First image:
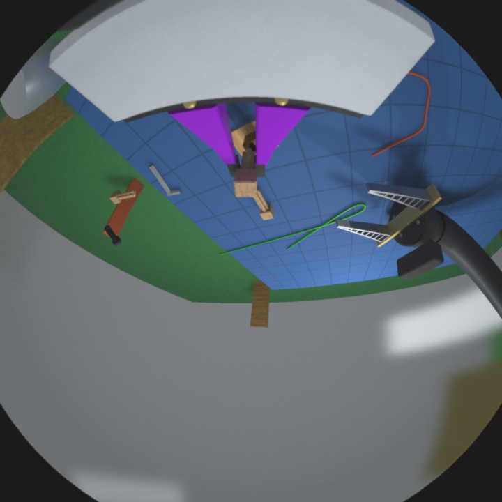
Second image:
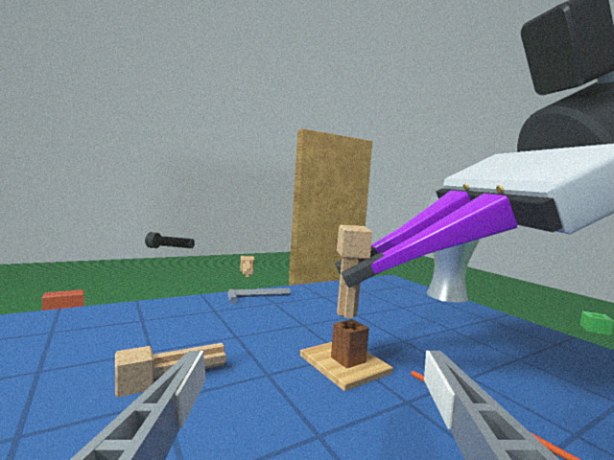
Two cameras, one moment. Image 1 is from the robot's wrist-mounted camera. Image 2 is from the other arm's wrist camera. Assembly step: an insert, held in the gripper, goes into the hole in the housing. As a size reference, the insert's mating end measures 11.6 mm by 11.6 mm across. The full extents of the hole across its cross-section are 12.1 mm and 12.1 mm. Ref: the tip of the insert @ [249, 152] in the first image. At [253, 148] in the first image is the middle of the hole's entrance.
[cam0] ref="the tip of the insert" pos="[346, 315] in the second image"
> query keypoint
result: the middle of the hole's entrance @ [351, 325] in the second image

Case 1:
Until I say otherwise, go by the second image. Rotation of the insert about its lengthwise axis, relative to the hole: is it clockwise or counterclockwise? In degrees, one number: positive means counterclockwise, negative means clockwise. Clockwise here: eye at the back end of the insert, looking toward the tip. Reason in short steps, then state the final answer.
Across its tip, its midline runs from [338, 315] to [354, 315]
Matched to the hole, that would run from [340, 316] to [353, 313]
So it's rolled about 28° clockwise
Answer: -28
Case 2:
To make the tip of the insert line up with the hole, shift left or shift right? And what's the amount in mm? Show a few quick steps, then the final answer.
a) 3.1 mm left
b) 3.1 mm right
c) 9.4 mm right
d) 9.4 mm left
Tip at [346, 315], hole at [351, 325]
Gap along the axis ≈ 5.0 mm
Pushed straight in, it lands at [346, 323]
Its miss has a component of 5.1 px left
Scale that way ≈ 1.66 px/mm
Offset = 5.1 / 1.66 = 3.1 mm
Answer: b
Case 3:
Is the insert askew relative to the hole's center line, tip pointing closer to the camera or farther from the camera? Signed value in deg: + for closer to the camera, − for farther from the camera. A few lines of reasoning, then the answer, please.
If it were straight, the insert would be seen about 70° from end-on
It's seen about 68° from end-on
Its back end leans 70 - 68 = 2° closer to the camera, so its tip points farther from the camera
Answer: -2
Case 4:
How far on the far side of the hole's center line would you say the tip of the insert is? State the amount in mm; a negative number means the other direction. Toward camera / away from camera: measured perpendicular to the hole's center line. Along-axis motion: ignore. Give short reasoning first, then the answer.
The second image: tip at [346, 315], hole at [351, 325]
The first image: tip at [249, 152], hole at [253, 148]
Let g be the gap along the axis, d the offset away from the second image's camera, and s the offset to the right in the second image
s ≈ -3.1 mm
In the second image it looks 5.7 mm out along the axis: 0.93 g + 0.37 d = 5.7
In the first image it looks -3.2 mm across the axis (right is positive): -0.99 d + 0.11 s = -3.2
Solving: g = 5.0 mm, d = 2.9 mm
Answer: +2.9
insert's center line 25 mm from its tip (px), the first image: [247, 167]
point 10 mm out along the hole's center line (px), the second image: [352, 309]
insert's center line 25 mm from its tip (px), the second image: [350, 275]
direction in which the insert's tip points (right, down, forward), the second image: [-0.08, 0.98, 0.16]
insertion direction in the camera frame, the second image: [-0.07, 0.99, 0.12]
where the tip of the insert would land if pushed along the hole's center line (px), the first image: [249, 150]
